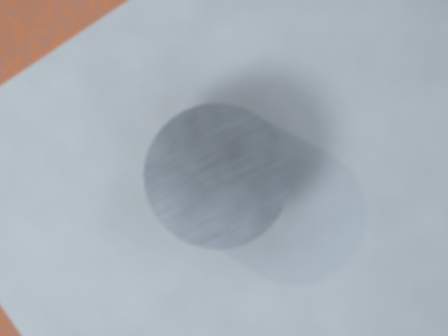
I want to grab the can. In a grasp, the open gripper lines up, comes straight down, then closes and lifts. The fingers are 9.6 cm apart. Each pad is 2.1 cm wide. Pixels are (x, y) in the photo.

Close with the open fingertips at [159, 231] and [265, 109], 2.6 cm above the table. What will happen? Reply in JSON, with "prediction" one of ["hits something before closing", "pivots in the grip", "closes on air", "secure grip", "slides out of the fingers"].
{"prediction": "secure grip"}
